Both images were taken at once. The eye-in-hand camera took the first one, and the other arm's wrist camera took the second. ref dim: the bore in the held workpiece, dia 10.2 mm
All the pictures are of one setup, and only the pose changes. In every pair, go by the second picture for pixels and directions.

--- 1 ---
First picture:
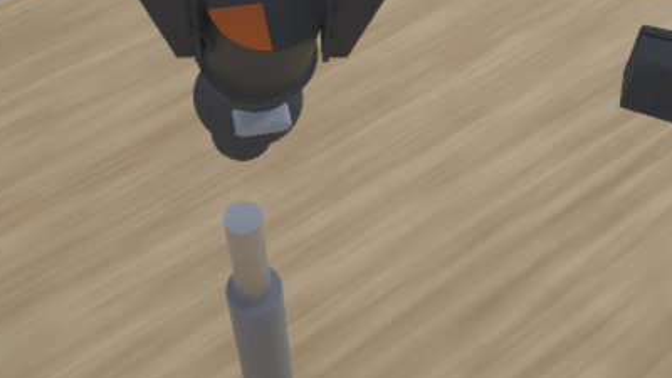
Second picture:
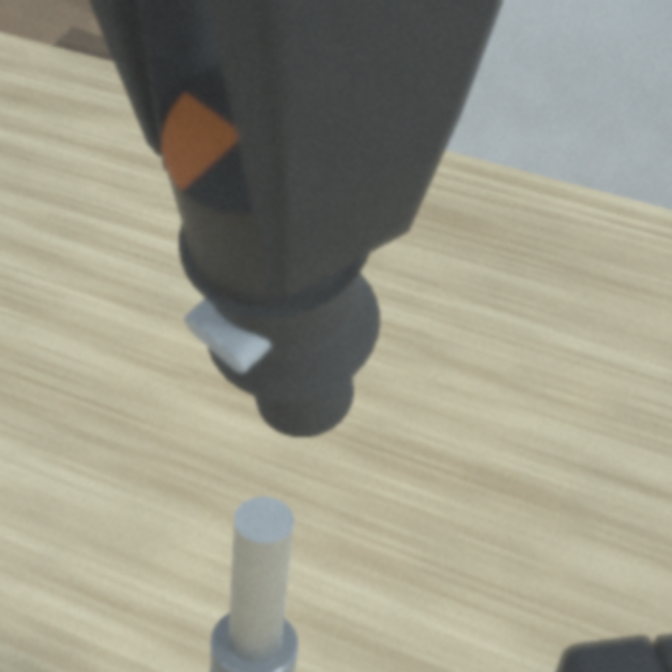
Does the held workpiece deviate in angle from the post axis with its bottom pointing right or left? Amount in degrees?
right, 8 degrees
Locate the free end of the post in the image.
[264, 519]
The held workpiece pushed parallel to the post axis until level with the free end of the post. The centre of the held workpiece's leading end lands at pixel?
[291, 519]
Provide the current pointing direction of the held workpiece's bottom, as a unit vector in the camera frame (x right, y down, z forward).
[0.19, 0.38, 0.90]

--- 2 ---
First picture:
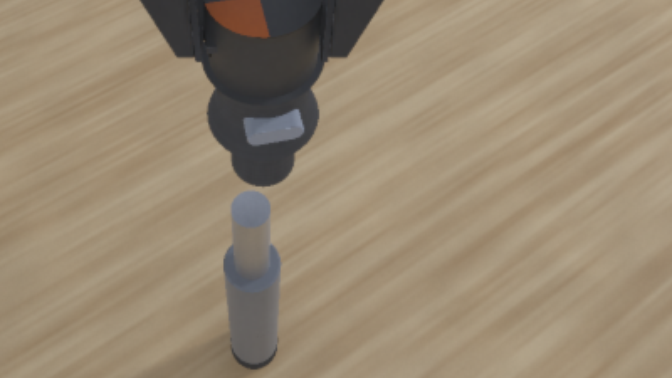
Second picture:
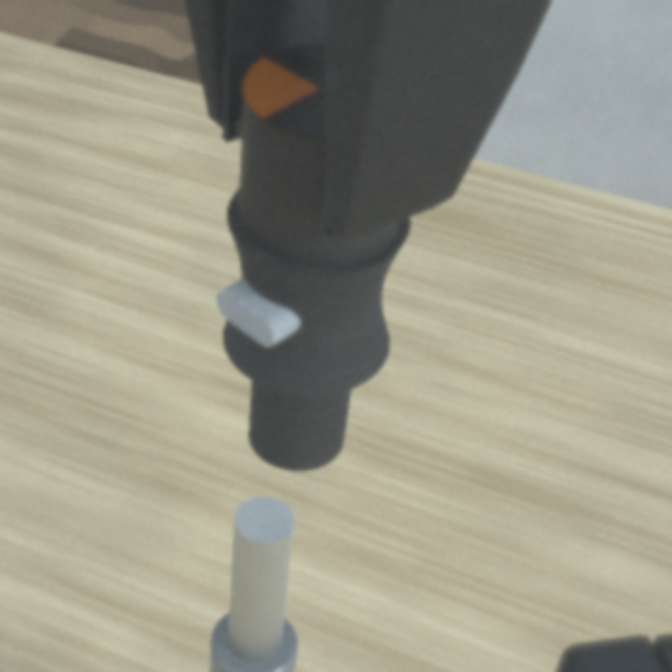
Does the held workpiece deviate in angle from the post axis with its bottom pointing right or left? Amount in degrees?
0 degrees
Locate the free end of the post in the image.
[264, 519]
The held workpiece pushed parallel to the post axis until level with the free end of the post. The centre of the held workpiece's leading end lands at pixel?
[287, 525]
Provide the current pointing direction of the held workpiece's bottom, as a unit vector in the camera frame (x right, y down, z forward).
[0.01, 0.64, 0.77]

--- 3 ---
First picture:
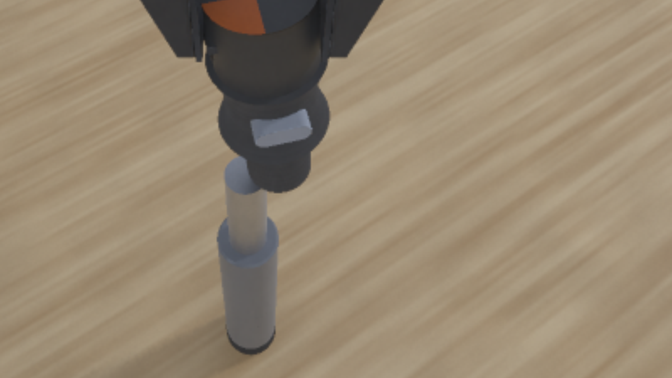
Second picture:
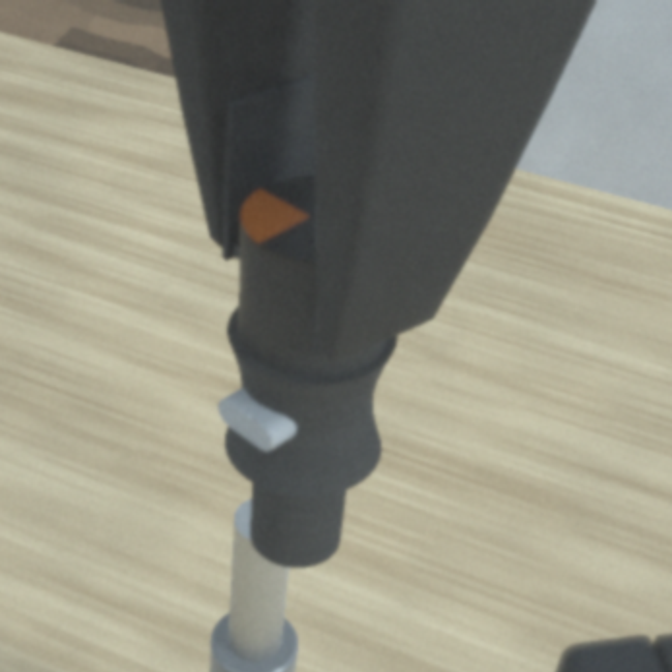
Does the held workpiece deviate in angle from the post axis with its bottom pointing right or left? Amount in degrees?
right, 1 degree
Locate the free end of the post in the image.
[264, 519]
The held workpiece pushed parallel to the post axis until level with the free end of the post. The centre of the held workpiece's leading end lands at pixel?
[293, 548]
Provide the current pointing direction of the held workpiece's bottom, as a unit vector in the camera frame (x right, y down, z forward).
[0.02, 0.70, 0.71]
